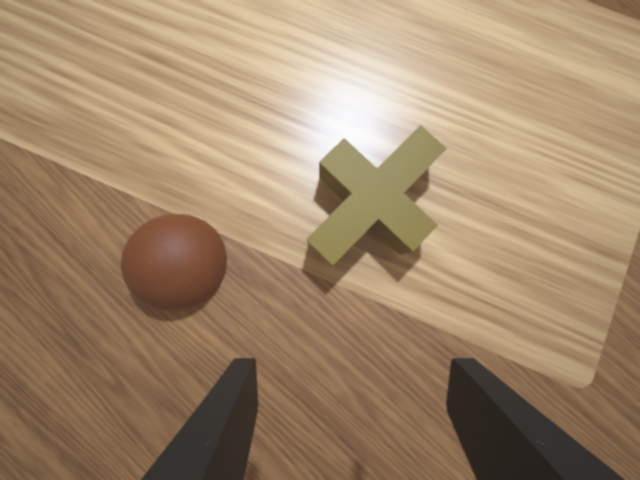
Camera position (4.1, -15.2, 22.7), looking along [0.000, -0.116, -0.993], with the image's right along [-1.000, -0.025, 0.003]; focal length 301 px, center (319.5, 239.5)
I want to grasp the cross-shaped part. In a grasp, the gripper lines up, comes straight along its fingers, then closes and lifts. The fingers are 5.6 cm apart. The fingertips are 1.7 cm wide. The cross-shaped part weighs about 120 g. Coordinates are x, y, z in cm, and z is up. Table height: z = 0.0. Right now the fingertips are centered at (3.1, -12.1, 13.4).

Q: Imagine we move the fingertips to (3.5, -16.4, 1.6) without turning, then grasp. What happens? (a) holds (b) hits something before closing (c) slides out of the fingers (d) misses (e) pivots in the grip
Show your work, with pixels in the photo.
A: Open fingertips: (288, 259) and (368, 259)
Their height above the table: 1.6 cm
Way in: clear.
The fingers overlap it by 1.8 cm from their tips.
They meet a corner or a slope.
That's too steep for friction to hold.
Answer: c
